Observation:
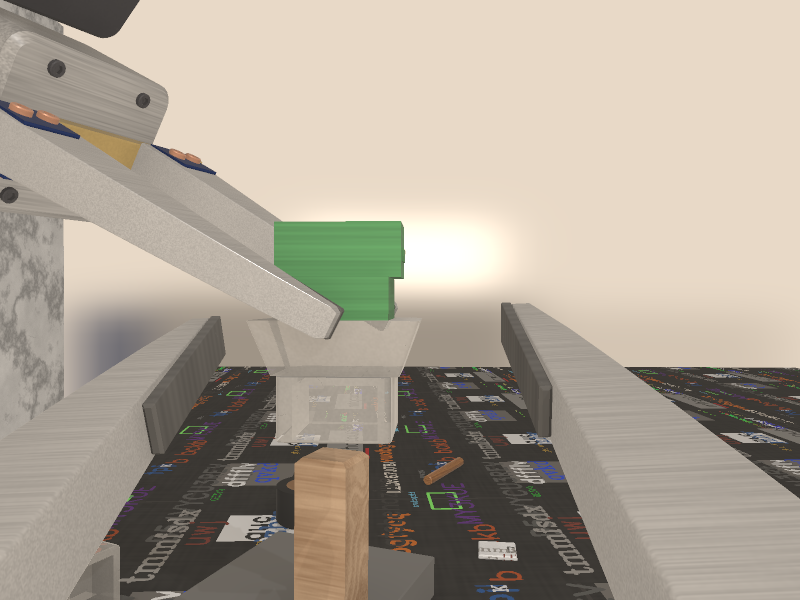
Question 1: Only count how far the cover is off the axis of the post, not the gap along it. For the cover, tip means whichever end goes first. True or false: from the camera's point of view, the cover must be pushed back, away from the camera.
True
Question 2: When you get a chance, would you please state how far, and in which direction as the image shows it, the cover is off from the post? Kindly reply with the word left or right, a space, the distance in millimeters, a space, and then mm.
right 2 mm
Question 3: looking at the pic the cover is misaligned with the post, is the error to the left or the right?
to the right
